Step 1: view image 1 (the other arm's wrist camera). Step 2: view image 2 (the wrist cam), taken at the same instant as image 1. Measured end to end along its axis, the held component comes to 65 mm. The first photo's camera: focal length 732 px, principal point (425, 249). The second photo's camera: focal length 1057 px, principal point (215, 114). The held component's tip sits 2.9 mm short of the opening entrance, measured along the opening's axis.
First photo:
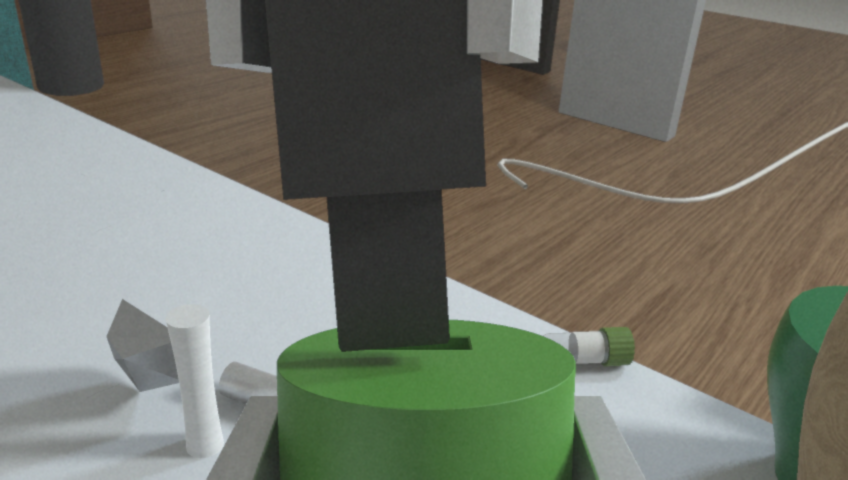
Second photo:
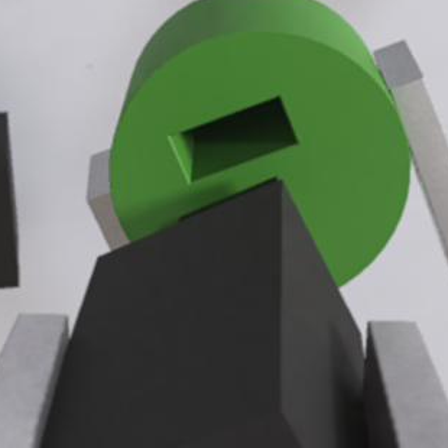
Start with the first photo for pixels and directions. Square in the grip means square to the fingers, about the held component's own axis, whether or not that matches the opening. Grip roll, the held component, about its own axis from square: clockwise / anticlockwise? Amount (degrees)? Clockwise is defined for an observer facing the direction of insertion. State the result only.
27° anticlockwise
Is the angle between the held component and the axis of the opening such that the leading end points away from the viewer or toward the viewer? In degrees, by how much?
1° away
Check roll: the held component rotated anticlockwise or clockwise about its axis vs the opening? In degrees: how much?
5° anticlockwise
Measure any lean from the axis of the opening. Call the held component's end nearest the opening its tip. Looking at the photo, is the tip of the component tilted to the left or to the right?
To the right.
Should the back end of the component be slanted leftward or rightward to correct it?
It should be slanted rightward.
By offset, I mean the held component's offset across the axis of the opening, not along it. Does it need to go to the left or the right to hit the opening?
right
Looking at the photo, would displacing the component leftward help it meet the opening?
No
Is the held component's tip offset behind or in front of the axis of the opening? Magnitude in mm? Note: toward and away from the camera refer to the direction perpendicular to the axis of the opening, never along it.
9 mm in front
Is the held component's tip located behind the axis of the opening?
No
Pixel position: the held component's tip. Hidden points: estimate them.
(393, 341)
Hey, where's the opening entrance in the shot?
(416, 342)
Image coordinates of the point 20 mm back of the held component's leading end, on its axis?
(384, 201)
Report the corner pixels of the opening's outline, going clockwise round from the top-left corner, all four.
(366, 335), (467, 335), (470, 349), (362, 349)
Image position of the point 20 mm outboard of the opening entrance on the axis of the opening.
(416, 214)
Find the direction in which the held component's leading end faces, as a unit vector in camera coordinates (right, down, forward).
[0.06, 0.98, 0.17]
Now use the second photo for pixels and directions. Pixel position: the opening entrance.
(233, 140)
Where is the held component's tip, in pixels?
(237, 214)
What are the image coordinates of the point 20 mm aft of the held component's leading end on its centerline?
(231, 286)
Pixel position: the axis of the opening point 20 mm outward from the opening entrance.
(234, 197)
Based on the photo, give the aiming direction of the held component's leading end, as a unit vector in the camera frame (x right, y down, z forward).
[0.06, -0.36, 0.93]
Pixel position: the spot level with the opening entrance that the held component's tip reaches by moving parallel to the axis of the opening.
(237, 205)
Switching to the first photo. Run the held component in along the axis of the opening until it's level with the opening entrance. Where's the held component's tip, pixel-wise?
(394, 361)
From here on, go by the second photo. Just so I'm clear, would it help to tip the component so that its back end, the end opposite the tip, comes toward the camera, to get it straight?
Yes
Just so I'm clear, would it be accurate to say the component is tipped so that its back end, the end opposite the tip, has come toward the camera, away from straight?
No
